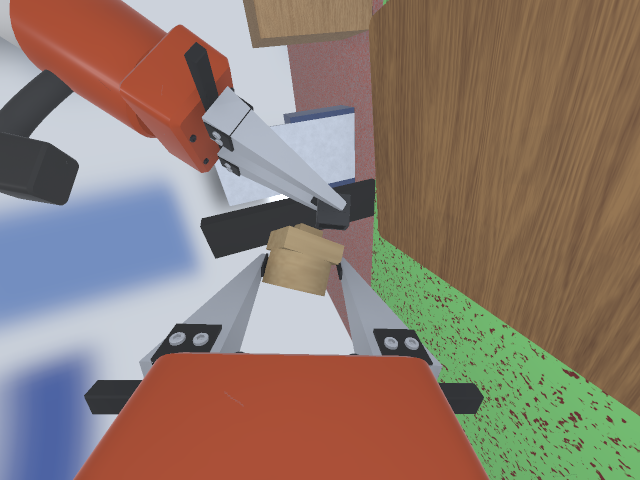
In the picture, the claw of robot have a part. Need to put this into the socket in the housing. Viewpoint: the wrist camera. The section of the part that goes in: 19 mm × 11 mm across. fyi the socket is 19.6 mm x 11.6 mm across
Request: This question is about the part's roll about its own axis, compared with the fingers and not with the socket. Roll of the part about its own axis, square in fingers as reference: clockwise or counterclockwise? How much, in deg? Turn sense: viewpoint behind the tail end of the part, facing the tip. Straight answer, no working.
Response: Clockwise, 27 degrees
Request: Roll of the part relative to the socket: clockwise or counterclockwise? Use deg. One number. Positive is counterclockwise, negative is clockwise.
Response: -26
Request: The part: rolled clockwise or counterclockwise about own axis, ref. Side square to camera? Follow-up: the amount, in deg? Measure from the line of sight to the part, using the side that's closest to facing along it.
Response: Clockwise, 25 degrees
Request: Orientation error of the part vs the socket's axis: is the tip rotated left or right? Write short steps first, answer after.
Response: Tip at (309, 228)
30 mm back along its center line: (299, 266)
If it were straight, that would be at (305, 267)
The difference has a component of 6.3 px left
At about 1.37 px/mm, that's 6.3 / 1.37 = 4.6 mm
Its tail end leans asin(4.6 / 30) = 9° that way, so its tip points right
Final answer: Right
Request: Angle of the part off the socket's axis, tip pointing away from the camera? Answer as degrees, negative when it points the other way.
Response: 1
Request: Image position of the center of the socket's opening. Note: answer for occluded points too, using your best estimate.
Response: (331, 226)
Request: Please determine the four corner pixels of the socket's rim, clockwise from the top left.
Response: (319, 223), (345, 226), (343, 229), (318, 227)
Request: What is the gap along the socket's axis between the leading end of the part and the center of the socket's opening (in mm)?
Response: 2.7 mm
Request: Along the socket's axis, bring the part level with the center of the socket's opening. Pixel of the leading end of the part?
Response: (309, 224)
